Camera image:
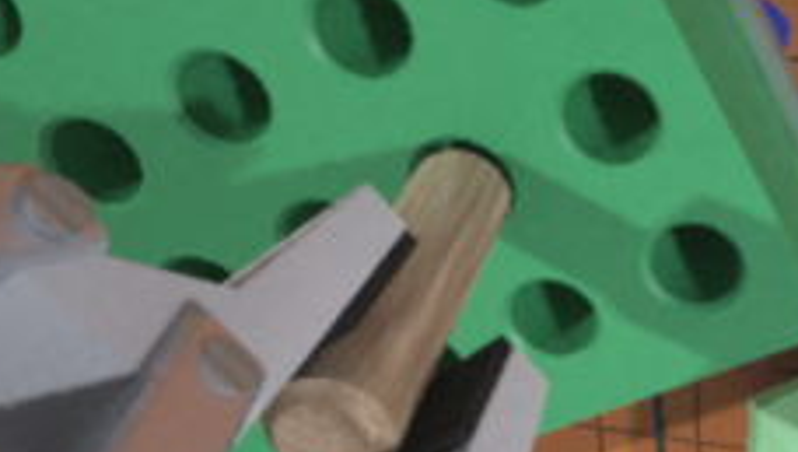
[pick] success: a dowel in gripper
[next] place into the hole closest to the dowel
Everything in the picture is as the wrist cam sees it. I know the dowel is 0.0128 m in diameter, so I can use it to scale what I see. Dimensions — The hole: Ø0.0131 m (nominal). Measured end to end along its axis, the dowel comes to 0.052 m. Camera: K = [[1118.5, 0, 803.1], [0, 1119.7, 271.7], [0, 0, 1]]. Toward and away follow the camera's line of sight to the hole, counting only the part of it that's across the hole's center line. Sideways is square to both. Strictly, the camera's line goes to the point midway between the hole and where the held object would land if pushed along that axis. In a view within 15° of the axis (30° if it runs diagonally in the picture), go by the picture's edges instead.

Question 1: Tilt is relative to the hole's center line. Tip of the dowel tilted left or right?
Left
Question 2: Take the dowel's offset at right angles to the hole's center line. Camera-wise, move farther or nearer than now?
Farther
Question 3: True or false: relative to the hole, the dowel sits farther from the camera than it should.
False
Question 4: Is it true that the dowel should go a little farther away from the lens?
Yes
